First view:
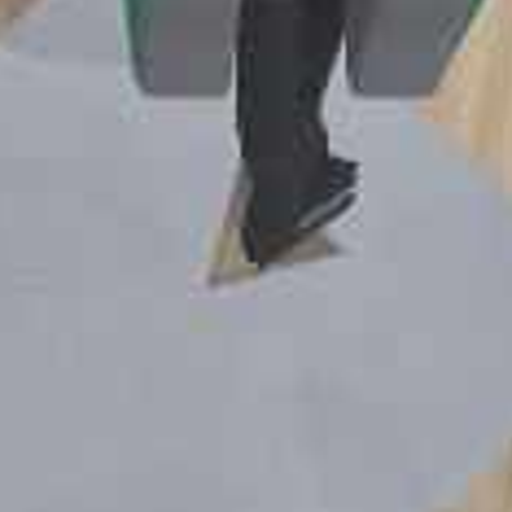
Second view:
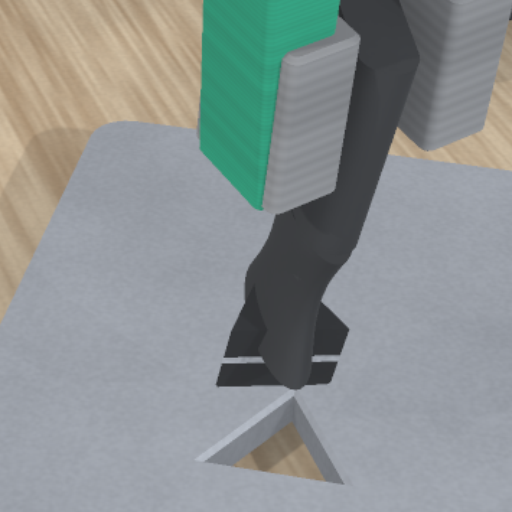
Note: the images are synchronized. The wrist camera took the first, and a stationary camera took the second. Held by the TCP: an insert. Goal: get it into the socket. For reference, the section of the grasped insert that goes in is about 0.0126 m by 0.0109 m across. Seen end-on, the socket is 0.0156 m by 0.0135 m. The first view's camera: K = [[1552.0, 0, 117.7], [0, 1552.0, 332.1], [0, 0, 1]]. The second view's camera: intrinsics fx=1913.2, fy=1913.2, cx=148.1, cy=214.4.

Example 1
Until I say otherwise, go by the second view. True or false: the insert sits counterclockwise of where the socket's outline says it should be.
True.
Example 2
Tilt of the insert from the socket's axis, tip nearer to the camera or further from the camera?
Further
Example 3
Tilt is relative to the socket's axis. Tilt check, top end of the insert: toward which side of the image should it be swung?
Left
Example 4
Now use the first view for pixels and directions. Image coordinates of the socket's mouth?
x=263, y=231
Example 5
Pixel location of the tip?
x=283, y=217
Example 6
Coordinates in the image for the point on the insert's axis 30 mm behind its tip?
x=291, y=54
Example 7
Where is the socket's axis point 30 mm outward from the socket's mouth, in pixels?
x=275, y=152
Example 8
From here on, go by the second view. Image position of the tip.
x=265, y=360
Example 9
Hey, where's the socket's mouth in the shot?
x=280, y=442
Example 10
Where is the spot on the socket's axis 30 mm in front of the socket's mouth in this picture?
x=296, y=218
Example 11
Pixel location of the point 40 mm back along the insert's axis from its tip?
x=352, y=83
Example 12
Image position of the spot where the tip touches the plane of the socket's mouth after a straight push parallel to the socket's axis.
x=260, y=440
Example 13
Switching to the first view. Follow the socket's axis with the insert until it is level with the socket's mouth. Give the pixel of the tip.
x=278, y=243
